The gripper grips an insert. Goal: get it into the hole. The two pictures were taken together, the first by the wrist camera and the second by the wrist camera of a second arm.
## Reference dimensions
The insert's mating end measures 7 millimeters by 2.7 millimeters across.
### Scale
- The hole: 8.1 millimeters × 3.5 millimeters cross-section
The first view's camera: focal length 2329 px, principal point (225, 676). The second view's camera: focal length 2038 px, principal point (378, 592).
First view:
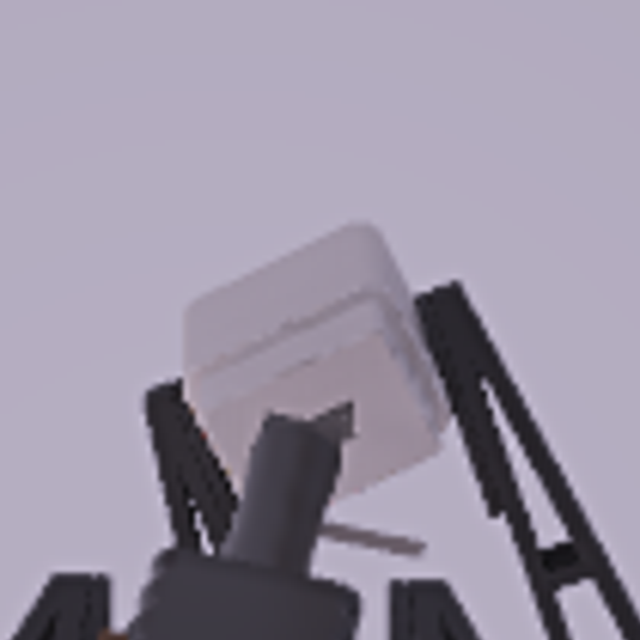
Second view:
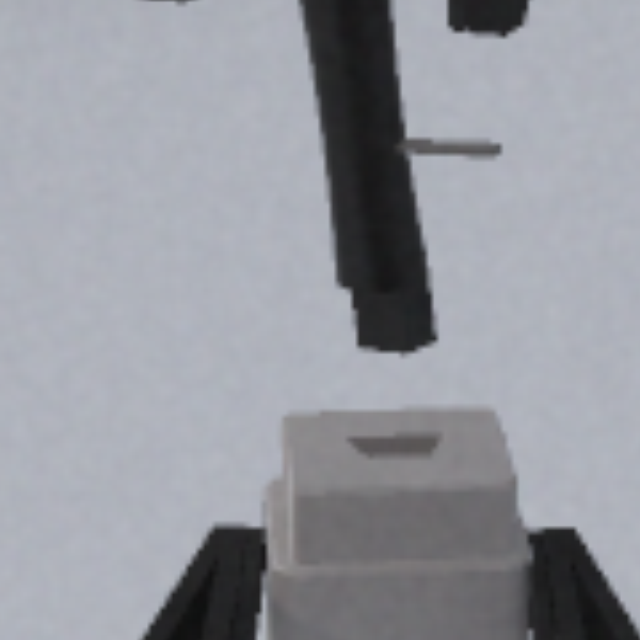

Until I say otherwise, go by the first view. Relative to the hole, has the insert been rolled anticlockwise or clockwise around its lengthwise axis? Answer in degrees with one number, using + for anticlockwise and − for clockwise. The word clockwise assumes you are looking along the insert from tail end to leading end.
-36
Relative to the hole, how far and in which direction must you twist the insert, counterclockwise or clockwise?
Twist it 36° counterclockwise.
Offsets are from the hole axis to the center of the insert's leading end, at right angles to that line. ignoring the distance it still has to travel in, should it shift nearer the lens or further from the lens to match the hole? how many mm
further from the lens, 4 mm
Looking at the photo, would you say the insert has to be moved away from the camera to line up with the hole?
Yes
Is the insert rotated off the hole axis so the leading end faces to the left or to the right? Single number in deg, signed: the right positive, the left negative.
9
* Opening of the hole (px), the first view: (320, 434)
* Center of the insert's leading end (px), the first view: (303, 433)
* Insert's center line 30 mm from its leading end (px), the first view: (257, 595)
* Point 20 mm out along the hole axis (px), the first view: (332, 535)
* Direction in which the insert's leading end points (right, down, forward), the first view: [0.15, -0.49, 0.86]
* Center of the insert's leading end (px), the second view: (391, 345)
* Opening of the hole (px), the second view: (396, 446)
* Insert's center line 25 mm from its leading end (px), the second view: (350, 39)
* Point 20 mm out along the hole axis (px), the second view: (401, 216)
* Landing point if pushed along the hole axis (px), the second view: (390, 424)
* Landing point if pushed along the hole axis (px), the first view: (300, 399)
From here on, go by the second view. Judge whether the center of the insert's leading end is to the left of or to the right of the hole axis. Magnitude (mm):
Left, 1 mm
